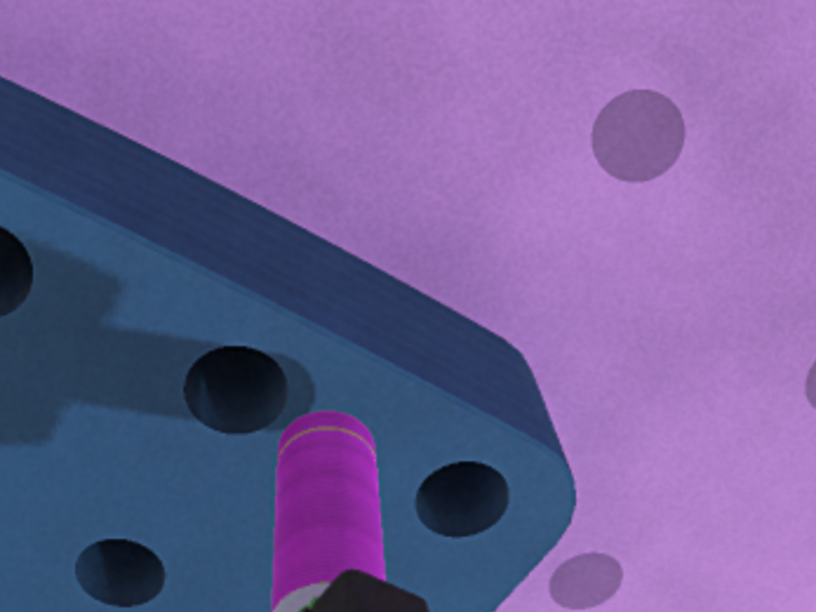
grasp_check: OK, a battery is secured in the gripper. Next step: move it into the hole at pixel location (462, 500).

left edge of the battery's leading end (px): [280, 455]
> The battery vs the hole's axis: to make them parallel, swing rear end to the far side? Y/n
no
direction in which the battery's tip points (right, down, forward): [0.00, -0.64, 0.77]
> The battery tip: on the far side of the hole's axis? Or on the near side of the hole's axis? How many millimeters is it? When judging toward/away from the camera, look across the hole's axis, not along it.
17 mm to the near side
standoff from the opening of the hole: 9 mm
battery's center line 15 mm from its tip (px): [328, 541]
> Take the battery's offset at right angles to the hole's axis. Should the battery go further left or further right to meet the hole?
right
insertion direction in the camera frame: [-0.03, -0.61, 0.79]
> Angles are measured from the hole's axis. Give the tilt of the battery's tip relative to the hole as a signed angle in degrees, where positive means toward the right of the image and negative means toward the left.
+2°
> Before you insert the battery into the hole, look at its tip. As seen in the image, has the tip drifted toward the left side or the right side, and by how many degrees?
The right side, 2 degrees
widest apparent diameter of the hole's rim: 95 px
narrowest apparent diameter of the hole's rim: 74 px
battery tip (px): [326, 448]
